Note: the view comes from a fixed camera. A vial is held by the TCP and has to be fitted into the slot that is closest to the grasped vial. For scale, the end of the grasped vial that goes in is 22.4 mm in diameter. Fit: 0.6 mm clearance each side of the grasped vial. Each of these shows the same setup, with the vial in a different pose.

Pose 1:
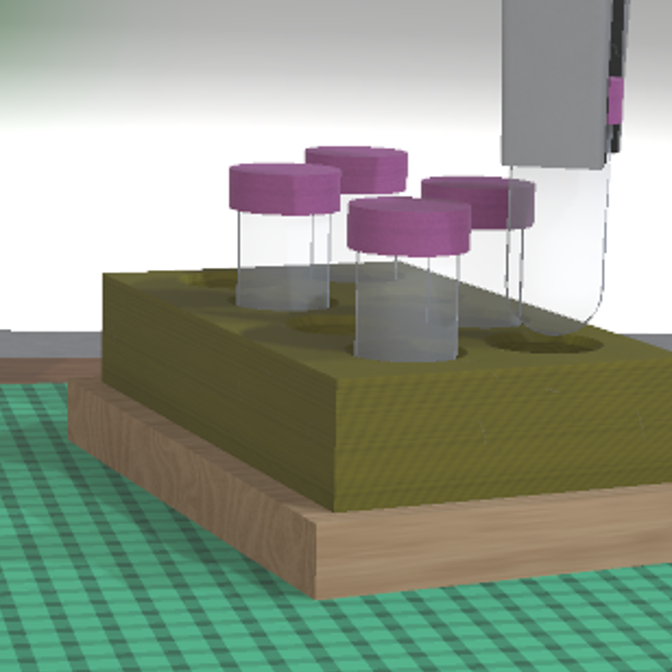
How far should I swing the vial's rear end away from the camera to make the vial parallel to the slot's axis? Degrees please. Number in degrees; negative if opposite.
-1

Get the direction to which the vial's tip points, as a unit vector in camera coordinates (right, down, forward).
[-0.04, 0.97, 0.22]

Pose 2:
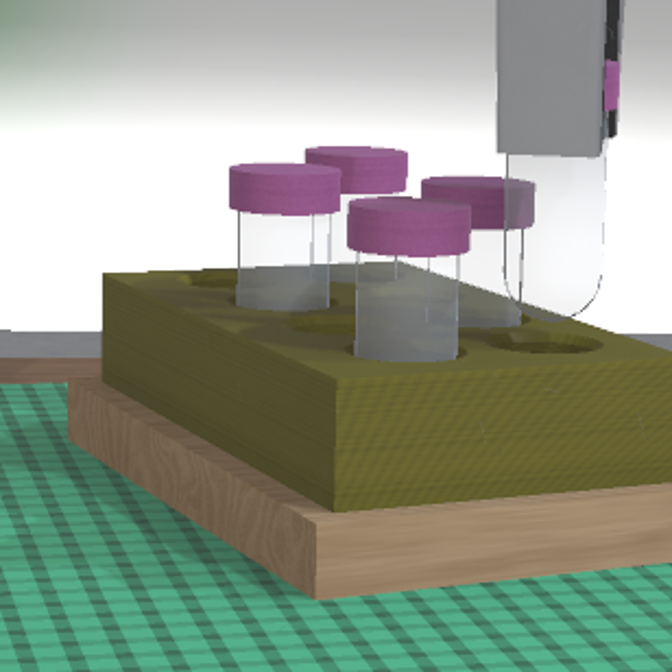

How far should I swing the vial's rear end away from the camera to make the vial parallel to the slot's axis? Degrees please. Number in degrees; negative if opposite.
1

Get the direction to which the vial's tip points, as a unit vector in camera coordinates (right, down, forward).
[-0.02, 0.96, 0.26]

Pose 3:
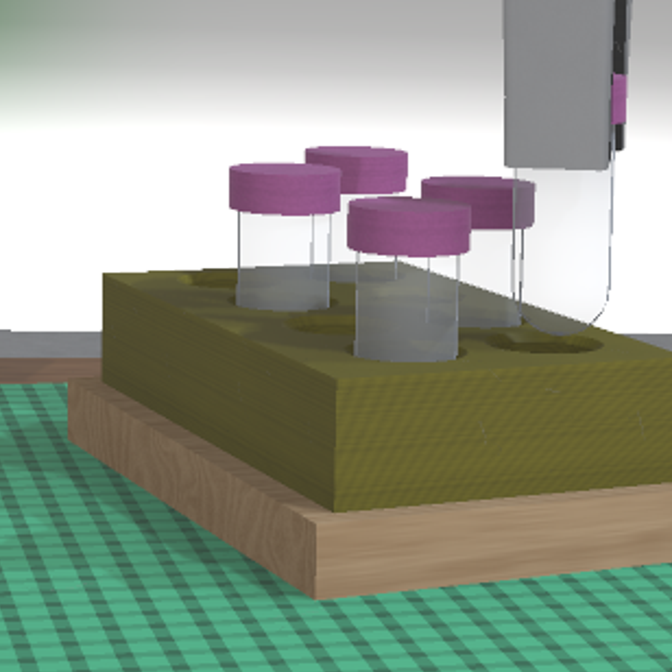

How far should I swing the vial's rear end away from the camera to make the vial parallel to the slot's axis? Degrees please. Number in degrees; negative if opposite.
1

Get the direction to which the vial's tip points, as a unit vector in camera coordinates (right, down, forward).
[-0.02, 0.97, 0.25]

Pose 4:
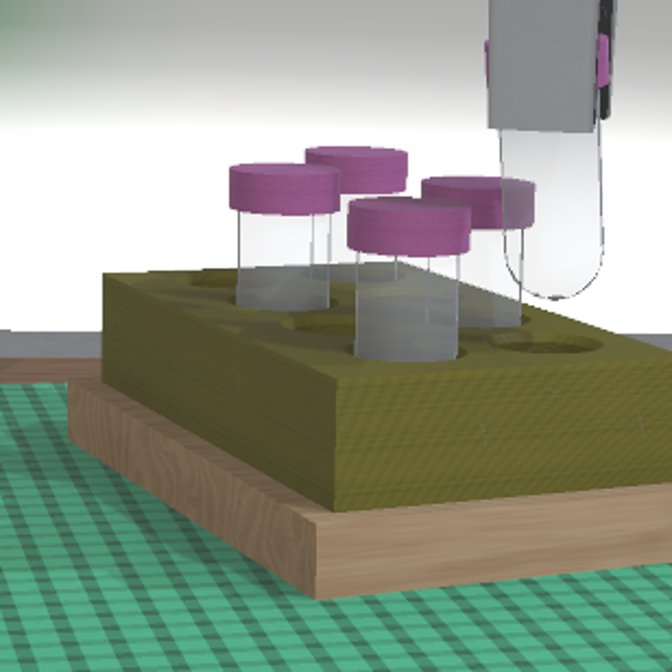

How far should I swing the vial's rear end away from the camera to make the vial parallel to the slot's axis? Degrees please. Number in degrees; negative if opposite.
5

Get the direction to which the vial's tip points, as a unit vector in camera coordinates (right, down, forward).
[0.05, 0.95, 0.32]
